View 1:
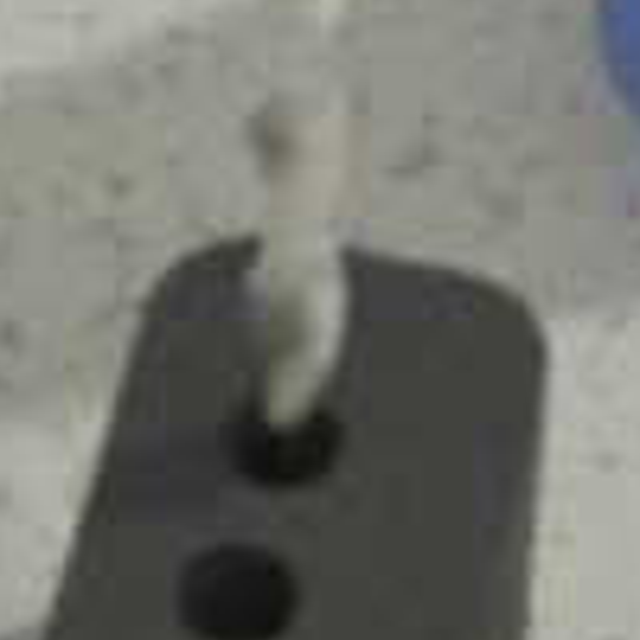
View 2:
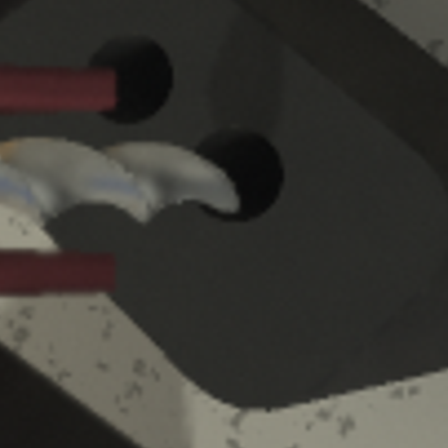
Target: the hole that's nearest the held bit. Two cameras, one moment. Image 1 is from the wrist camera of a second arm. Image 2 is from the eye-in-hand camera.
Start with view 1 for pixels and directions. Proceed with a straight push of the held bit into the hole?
Yes. It's lined up and straight, so slide it straight in.
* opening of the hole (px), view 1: (281, 440)
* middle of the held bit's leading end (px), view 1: (290, 390)
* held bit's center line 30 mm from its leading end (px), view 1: (293, 32)
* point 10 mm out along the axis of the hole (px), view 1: (282, 331)
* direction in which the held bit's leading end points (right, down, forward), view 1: [-0.06, 0.57, 0.82]
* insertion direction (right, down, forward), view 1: [-0.06, 0.57, 0.82]
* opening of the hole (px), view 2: (233, 174)
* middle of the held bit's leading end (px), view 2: (209, 182)
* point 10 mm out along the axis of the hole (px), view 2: (173, 174)
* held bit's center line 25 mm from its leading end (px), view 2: (36, 182)
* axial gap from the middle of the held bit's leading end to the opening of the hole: 4.3 mm
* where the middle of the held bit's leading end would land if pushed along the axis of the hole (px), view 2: (234, 182)
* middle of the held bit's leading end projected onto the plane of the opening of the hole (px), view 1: (290, 436)
